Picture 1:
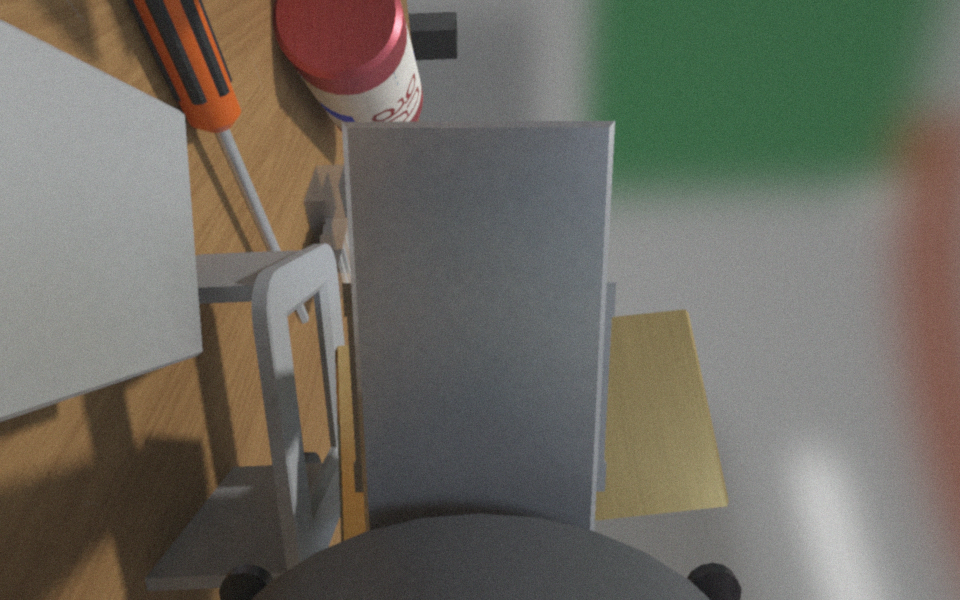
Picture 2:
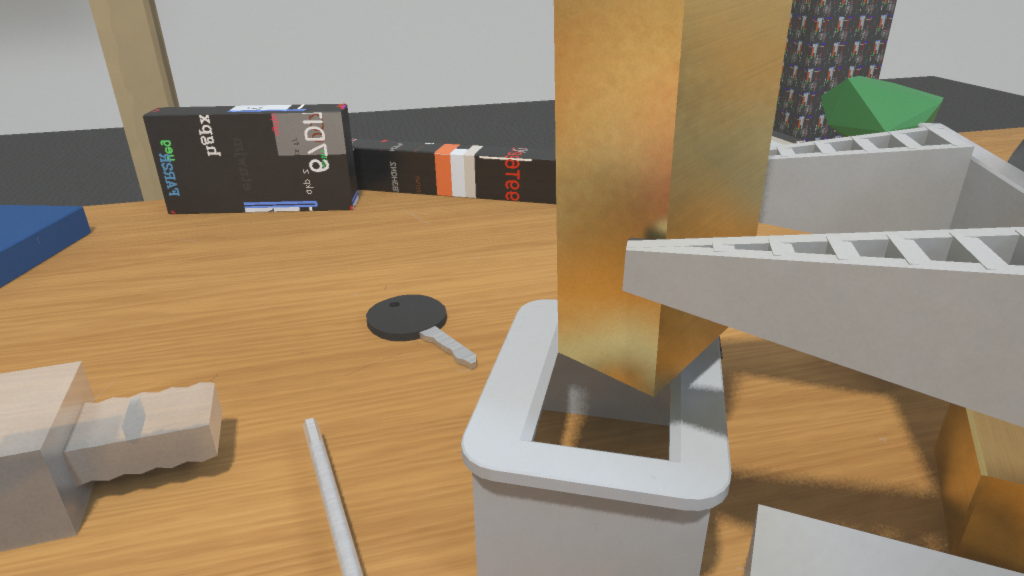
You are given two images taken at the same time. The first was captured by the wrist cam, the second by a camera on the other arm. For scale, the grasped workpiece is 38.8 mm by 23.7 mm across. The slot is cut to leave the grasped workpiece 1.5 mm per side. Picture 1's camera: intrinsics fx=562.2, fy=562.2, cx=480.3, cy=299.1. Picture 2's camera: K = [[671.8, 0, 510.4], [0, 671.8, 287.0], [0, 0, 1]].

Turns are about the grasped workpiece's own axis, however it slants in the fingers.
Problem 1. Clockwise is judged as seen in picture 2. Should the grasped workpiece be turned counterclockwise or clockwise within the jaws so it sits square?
Counterclockwise
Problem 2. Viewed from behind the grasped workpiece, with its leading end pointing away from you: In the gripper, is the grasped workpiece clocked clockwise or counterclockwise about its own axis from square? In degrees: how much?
30° clockwise
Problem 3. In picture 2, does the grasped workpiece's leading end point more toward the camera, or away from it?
Away
